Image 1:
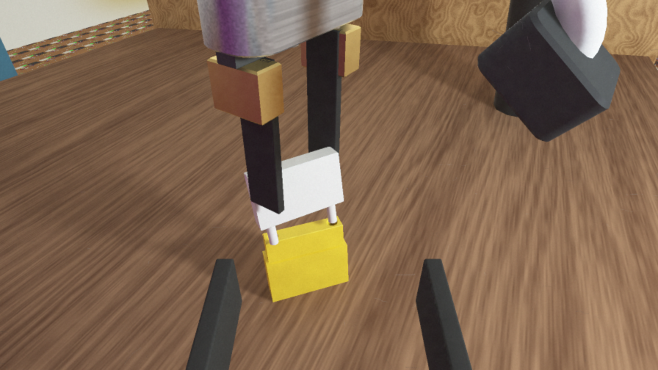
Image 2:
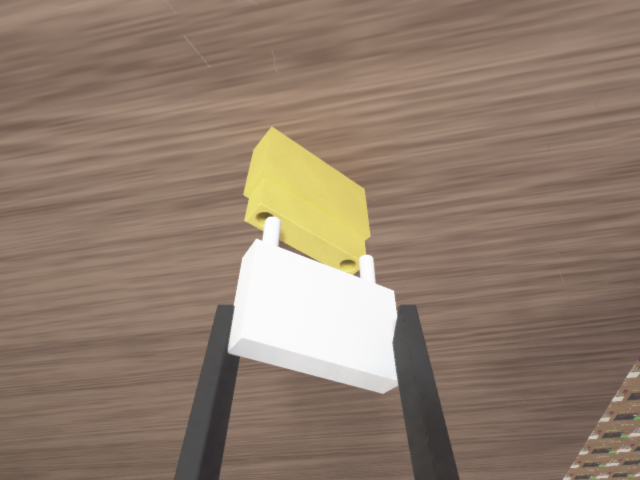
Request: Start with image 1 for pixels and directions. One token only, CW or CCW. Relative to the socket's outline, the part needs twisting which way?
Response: CW
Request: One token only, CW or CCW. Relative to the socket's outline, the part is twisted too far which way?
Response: CCW
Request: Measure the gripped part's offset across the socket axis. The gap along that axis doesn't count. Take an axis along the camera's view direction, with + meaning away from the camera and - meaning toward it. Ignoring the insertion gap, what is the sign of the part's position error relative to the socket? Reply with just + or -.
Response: -
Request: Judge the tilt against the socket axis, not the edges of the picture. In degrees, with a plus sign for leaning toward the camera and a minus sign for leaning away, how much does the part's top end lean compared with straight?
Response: -4°
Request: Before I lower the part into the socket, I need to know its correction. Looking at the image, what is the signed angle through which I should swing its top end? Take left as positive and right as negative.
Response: -3°
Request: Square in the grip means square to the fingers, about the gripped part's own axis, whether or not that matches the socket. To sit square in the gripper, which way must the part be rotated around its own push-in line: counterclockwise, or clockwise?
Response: It must be rotated counterclockwise, by 30 degrees.
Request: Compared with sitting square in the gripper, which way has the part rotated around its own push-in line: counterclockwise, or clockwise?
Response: It has rotated clockwise, by 30 degrees.
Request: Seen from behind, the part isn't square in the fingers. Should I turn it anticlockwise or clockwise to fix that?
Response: anticlockwise
